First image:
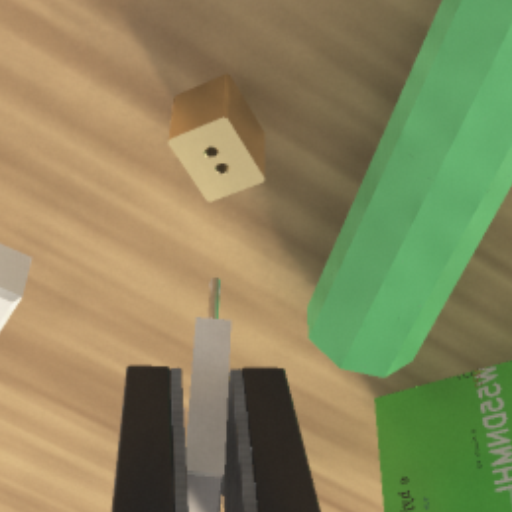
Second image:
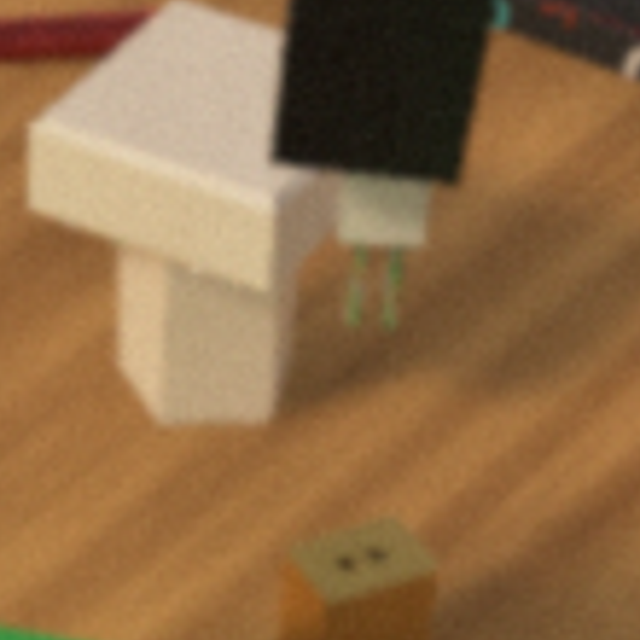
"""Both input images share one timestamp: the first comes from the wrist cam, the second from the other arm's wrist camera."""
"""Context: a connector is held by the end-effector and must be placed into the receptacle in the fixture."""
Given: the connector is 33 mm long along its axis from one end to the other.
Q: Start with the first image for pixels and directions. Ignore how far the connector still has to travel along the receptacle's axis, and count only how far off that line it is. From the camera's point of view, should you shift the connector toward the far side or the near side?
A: The near side
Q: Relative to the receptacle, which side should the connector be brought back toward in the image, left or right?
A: Left
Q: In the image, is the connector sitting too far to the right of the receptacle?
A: Yes
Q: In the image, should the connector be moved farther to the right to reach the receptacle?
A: No
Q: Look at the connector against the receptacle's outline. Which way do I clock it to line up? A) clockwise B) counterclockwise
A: B
